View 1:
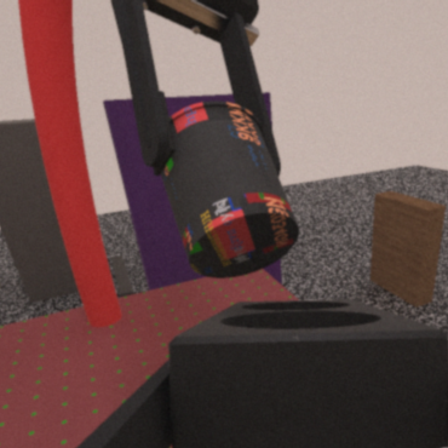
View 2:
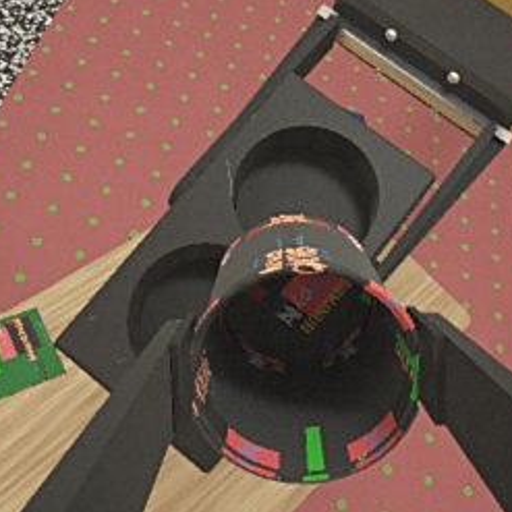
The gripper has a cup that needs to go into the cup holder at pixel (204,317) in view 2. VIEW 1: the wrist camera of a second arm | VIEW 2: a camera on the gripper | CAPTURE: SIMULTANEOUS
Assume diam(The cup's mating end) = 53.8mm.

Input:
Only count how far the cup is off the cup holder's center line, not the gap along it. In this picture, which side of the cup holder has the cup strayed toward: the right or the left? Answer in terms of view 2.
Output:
It has strayed toward the right.
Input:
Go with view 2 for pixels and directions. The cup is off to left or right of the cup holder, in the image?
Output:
Right
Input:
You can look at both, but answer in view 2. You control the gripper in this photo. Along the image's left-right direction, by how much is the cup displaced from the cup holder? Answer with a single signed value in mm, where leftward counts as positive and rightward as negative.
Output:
-34 mm
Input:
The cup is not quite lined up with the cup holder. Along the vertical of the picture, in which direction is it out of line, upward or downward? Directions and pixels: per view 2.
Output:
Upward
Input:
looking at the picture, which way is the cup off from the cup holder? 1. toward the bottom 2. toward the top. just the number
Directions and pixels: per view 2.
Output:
2
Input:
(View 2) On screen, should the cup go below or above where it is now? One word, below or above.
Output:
below
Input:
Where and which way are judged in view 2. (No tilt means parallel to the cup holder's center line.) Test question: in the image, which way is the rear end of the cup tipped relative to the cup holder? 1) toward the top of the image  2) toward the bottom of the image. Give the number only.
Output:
2
